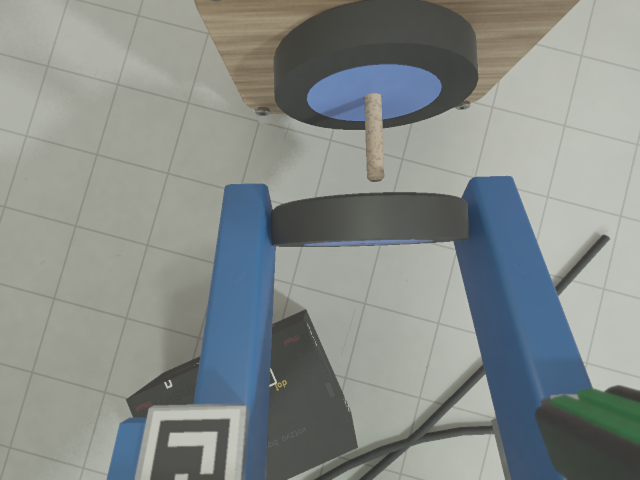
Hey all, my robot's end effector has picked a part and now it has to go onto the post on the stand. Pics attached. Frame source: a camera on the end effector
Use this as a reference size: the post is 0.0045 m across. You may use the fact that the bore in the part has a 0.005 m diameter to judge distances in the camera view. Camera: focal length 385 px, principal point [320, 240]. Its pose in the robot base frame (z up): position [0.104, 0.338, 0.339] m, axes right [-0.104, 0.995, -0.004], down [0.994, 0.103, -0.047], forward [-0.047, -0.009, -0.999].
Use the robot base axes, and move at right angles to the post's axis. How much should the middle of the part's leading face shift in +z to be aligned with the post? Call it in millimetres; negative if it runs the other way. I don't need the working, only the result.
4.9
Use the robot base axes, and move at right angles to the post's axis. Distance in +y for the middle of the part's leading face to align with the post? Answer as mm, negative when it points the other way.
2.1
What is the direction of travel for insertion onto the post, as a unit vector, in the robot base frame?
[-0.99, -0.13, 0.00]
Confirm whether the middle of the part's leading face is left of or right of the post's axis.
Left
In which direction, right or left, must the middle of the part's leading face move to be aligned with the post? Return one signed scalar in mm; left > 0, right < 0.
-2.8
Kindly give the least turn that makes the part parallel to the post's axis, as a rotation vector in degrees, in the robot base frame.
[0, 0, 0]
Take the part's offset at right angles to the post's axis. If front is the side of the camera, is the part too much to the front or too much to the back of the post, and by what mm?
Too much to the back, 4.6 mm.
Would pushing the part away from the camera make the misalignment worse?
Yes
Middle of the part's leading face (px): [366, 207]
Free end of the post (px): [375, 180]
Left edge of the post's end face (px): [370, 181]
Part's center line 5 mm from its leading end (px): [366, 226]
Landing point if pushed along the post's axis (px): [365, 184]
